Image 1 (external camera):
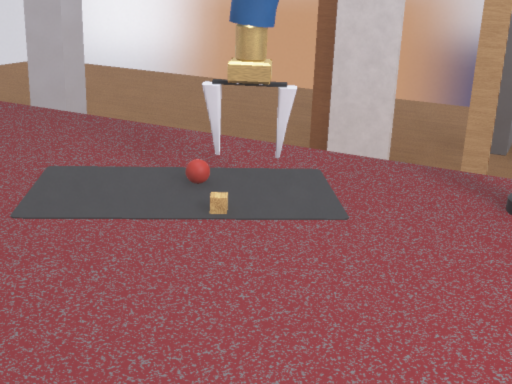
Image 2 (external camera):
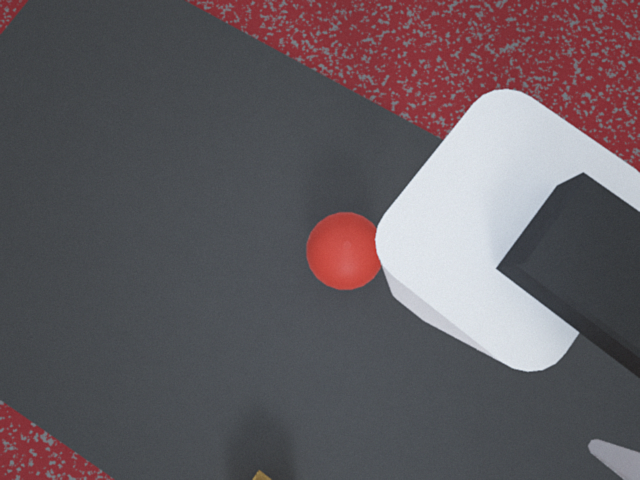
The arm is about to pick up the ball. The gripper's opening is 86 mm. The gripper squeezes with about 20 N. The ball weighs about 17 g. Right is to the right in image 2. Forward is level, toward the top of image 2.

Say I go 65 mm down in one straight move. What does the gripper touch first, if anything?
The table
